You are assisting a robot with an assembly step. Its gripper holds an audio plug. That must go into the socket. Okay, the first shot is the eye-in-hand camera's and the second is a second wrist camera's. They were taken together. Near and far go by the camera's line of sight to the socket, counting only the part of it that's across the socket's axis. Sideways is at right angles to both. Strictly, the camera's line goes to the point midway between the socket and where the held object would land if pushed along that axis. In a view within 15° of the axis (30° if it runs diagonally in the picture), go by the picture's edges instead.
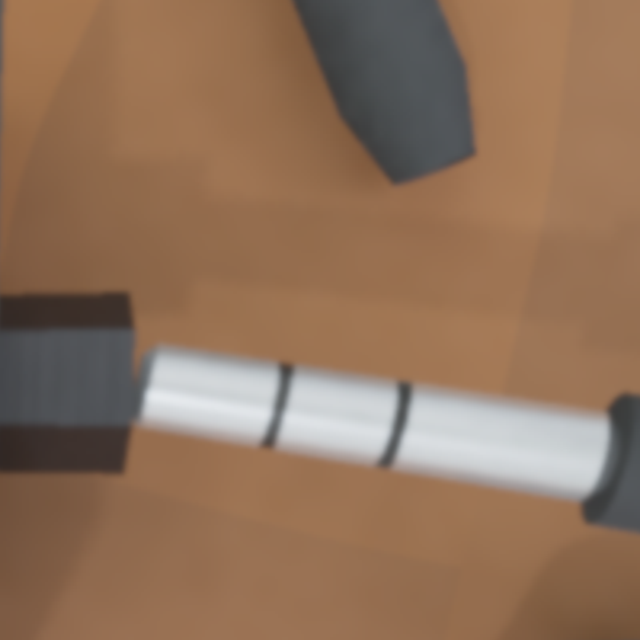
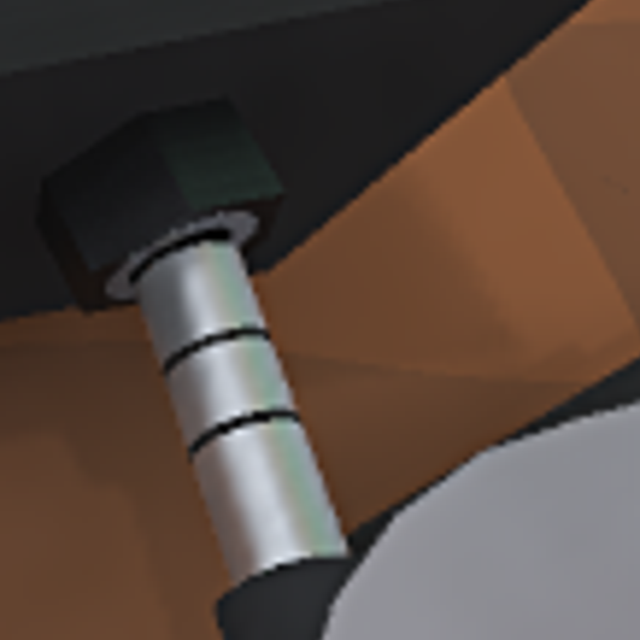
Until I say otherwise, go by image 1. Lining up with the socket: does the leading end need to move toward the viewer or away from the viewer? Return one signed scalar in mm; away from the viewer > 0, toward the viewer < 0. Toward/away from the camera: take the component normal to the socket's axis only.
0.0
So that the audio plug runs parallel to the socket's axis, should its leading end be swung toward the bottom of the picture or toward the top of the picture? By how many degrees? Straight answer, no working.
down, 10.2 deg
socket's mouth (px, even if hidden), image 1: [127, 383]
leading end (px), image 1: [135, 383]
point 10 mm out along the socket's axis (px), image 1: [276, 382]
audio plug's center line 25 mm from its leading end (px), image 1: [521, 445]
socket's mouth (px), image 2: [179, 256]
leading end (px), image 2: [182, 262]
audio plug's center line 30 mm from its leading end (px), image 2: [297, 589]
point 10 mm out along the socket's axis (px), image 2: [236, 359]
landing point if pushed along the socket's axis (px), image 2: [179, 256]
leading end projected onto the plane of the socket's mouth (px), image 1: [127, 383]
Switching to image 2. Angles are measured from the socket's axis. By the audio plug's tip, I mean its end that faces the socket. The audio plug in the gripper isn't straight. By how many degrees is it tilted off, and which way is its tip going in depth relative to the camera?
8.8°, tip away from the camera
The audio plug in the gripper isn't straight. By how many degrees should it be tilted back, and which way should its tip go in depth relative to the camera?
8.8°, tip toward the camera
